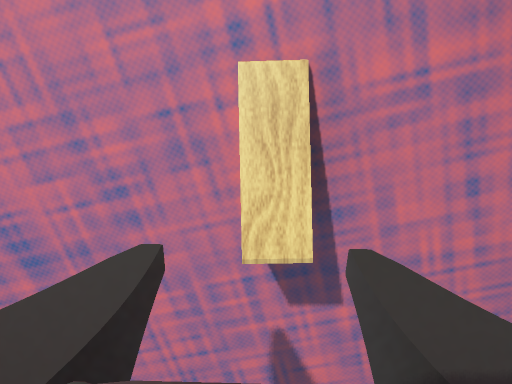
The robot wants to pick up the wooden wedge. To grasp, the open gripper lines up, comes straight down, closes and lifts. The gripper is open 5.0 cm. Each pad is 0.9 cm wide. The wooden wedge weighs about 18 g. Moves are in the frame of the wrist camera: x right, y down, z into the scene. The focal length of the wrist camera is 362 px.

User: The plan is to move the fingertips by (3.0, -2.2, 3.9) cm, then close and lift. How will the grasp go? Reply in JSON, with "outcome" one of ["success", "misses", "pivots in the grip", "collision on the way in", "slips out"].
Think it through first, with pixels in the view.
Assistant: Open fingertips: (268, 180) and (399, 183)
Their height above the table: 1.3 cm
Way in: a finger hits the wooden wedge at (268, 200).
Answer: {"outcome": "collision on the way in"}
